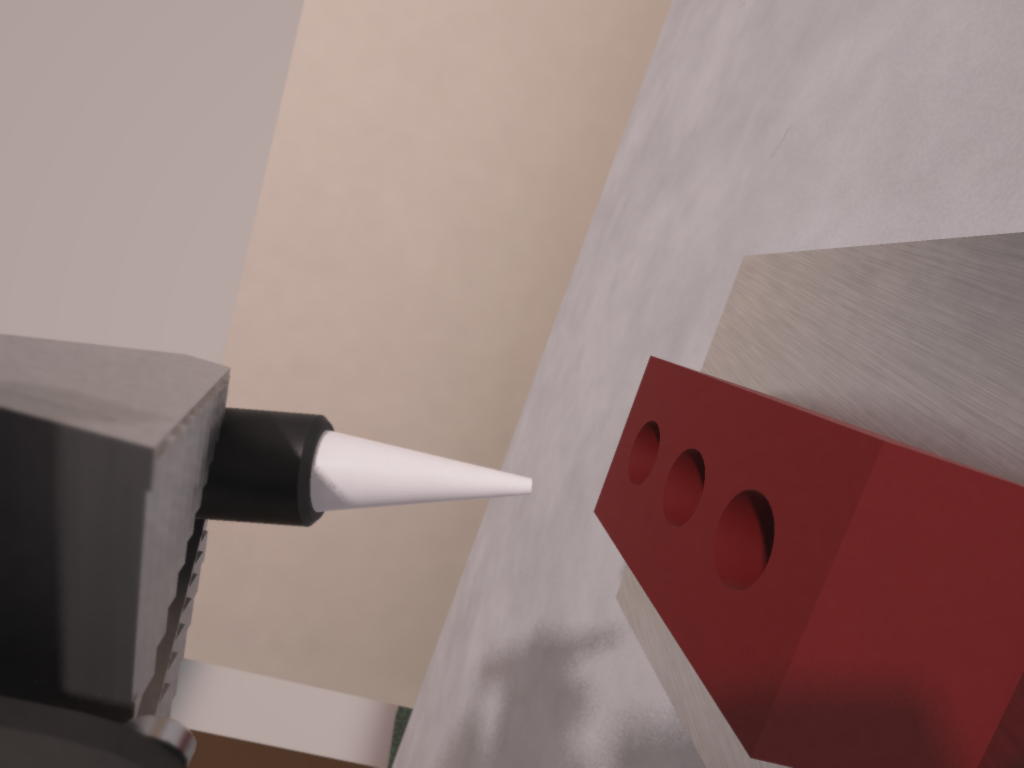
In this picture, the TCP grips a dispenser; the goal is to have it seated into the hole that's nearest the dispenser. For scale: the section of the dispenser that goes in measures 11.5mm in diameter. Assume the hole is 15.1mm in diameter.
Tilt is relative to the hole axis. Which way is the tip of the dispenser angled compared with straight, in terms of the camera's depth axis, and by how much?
Toward the camera, 9°

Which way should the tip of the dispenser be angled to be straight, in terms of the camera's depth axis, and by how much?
Away from the camera, 9°

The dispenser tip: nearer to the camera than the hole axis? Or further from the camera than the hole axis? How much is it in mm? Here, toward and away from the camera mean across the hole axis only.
Further, 1.6 mm

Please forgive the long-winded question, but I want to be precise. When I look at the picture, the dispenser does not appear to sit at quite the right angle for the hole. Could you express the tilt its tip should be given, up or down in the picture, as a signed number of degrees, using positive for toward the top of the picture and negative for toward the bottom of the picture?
-12°

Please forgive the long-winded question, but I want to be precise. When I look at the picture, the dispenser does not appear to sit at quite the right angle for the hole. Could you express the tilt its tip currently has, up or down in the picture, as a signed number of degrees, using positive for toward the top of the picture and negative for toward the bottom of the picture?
+12°

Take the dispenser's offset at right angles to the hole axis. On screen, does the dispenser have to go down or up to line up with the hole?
Up
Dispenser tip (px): (531, 486)
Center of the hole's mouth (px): (742, 538)
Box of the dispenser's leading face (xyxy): [530, 478, 531, 494]
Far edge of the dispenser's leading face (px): (530, 486)
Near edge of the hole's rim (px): (772, 547)
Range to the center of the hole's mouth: 9.9 cm
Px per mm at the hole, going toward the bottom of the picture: 6.8
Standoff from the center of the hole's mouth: 32.8 mm
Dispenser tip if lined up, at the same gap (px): (535, 478)
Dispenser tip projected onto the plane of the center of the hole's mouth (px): (734, 545)
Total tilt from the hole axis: 15 degrees
